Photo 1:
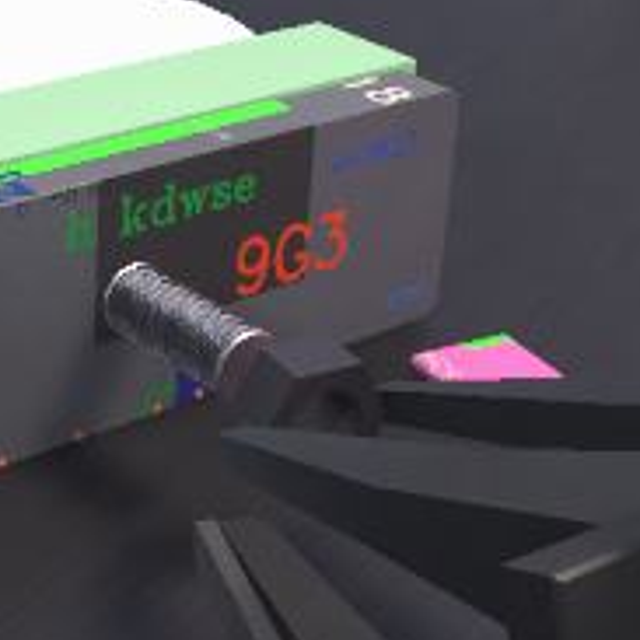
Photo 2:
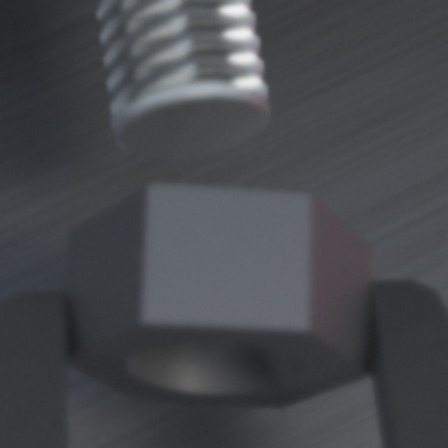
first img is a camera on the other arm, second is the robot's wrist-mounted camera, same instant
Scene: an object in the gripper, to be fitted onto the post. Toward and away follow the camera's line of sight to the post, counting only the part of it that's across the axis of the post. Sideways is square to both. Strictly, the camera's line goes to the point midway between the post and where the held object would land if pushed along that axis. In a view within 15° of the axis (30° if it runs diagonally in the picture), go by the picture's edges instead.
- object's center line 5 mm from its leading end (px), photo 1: (308, 416)
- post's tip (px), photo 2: (193, 128)
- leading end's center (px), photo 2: (220, 234)
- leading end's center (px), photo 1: (286, 397)
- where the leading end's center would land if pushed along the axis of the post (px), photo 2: (204, 137)
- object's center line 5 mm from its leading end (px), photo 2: (218, 312)

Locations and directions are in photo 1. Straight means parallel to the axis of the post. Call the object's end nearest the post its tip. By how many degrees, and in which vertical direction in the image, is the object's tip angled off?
6.6° up
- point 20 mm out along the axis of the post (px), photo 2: (244, 443)
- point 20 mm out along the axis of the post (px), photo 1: (360, 435)

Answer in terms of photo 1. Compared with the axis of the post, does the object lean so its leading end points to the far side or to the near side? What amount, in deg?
far side, 8.1°

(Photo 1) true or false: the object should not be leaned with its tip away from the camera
true
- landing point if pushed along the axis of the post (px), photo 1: (252, 376)
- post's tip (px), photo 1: (248, 367)

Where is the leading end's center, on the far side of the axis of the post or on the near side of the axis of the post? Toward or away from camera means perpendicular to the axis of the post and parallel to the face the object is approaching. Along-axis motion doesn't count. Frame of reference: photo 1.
far side

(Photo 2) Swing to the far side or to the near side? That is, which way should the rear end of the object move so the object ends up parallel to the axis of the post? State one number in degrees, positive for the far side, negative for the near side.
1.0

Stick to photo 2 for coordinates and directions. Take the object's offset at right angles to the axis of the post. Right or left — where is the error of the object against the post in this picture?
Right

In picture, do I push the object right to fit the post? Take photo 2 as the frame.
No

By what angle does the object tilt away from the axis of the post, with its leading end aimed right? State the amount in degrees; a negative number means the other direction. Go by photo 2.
10.4

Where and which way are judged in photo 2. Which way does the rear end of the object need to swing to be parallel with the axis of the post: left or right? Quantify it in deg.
right, 10.4°
